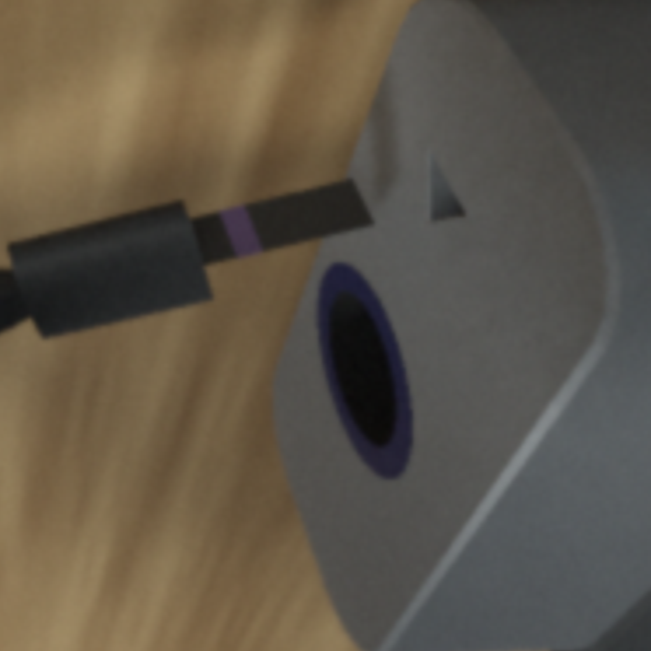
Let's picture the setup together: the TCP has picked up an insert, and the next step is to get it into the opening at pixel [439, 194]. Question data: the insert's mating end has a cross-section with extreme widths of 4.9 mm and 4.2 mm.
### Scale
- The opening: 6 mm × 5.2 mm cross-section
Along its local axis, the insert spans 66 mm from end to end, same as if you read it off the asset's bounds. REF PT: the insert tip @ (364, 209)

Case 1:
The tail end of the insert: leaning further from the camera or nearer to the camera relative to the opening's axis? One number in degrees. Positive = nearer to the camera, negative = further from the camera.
-13.2
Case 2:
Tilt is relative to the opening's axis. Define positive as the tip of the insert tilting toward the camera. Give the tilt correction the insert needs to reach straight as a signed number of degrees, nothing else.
-13.2
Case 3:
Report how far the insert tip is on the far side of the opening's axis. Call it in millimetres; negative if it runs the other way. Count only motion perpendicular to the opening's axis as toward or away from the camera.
+10
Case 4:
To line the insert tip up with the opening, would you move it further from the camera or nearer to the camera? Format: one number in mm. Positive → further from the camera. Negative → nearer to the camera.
-10
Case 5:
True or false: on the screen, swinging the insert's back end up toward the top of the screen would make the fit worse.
False
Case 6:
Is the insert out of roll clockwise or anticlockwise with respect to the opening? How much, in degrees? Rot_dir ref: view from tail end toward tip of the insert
0.0°
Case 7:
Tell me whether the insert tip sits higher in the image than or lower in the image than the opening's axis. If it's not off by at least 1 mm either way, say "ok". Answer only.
ok
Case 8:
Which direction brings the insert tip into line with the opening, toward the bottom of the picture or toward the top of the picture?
Up
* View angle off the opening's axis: 64.1°
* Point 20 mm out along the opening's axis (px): (184, 212)
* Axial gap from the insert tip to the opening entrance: 2 mm
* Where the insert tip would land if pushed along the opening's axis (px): (386, 208)
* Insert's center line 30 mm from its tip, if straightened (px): (20, 233)
